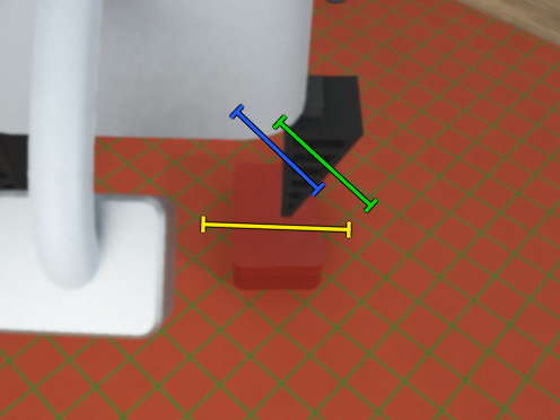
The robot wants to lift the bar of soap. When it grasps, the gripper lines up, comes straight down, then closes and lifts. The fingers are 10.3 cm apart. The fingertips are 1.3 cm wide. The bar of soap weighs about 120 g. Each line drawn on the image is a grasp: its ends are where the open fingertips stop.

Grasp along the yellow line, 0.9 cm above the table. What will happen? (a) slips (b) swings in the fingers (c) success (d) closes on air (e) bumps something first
c
